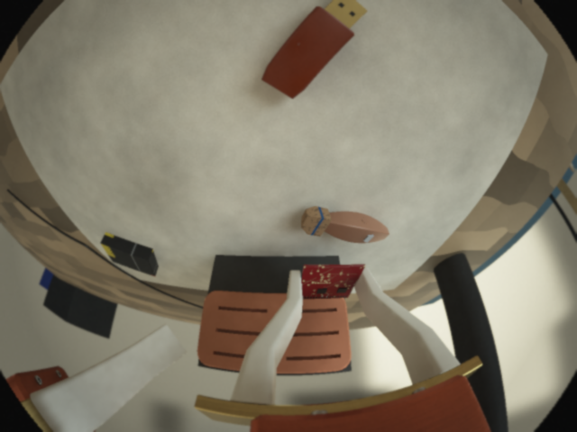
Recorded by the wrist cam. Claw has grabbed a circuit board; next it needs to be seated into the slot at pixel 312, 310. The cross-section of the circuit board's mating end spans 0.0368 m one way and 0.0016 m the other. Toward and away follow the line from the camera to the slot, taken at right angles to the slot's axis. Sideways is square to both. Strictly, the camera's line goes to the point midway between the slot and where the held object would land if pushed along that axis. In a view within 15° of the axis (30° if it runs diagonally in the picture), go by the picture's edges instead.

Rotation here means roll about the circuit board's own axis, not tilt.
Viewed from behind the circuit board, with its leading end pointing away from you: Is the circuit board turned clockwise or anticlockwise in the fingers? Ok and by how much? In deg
0°
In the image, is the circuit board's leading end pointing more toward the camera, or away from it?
away
